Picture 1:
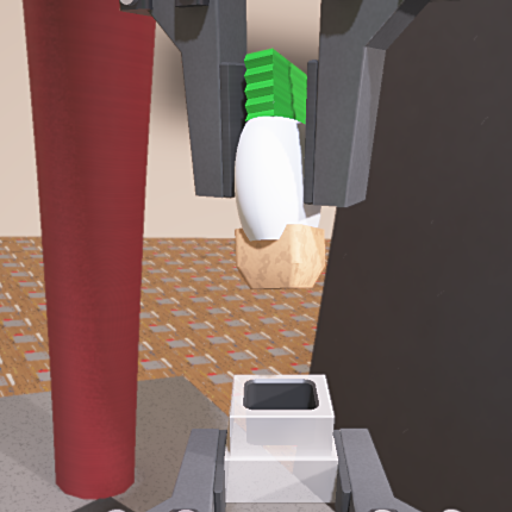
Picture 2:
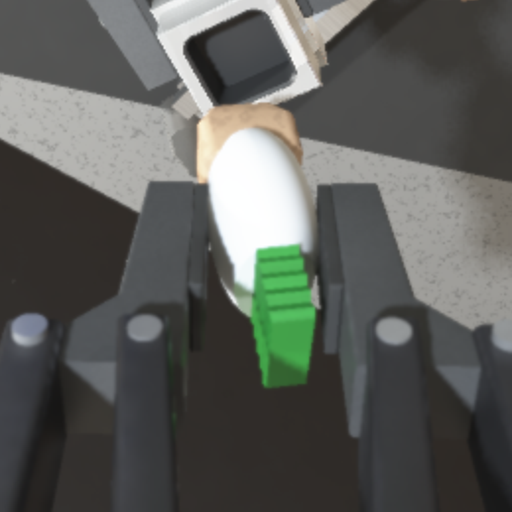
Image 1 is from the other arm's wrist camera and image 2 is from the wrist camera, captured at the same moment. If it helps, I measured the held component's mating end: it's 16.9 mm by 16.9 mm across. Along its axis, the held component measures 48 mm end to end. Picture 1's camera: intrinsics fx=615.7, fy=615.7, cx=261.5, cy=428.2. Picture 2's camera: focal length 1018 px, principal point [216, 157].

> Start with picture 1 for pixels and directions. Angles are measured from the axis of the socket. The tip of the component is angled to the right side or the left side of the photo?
It is angled to the right side.
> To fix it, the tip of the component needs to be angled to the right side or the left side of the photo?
It needs to be angled to the left side.
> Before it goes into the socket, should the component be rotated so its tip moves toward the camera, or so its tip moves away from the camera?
It should be rotated so its tip moves away from the camera.
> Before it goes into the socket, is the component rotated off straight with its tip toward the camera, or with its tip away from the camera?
It's rotated with its tip toward the camera.
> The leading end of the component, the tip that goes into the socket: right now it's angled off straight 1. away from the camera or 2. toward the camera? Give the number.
2
